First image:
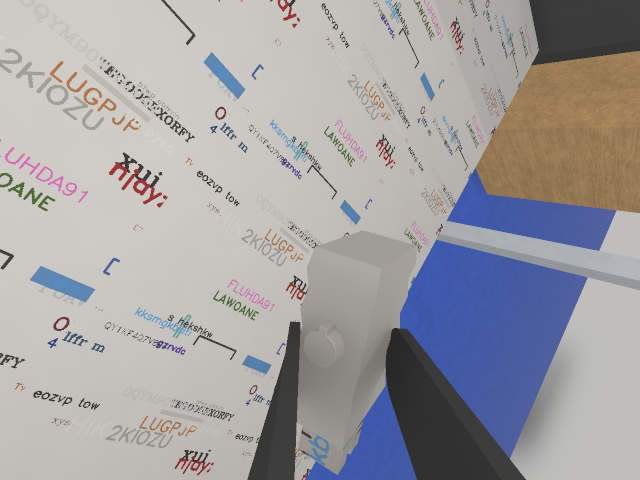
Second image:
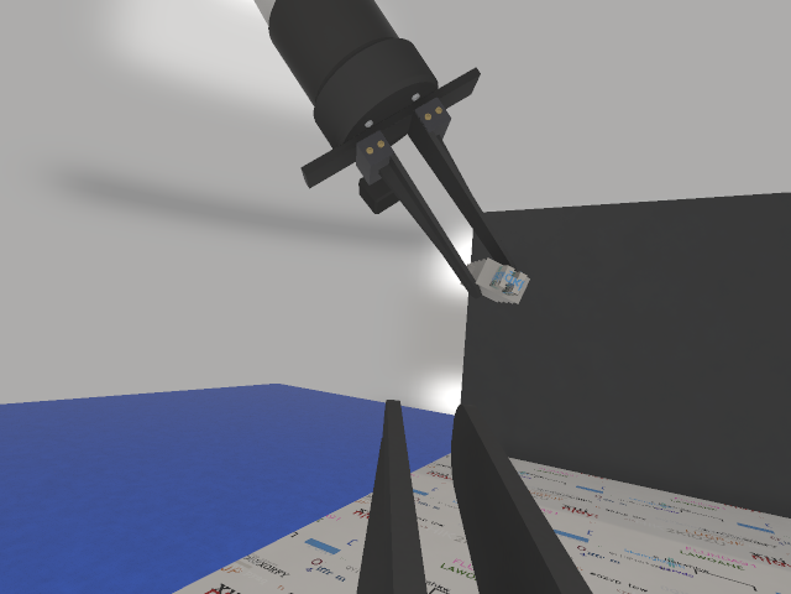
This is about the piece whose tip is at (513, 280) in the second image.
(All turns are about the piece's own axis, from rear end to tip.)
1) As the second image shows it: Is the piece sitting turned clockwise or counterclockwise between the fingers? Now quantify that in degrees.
Counterclockwise, 32 deg
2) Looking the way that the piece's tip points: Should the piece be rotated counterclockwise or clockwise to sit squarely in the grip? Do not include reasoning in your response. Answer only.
Counterclockwise
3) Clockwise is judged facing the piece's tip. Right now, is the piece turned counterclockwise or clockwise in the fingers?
Counterclockwise
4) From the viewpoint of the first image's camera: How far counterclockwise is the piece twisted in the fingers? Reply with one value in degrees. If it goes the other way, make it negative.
-32
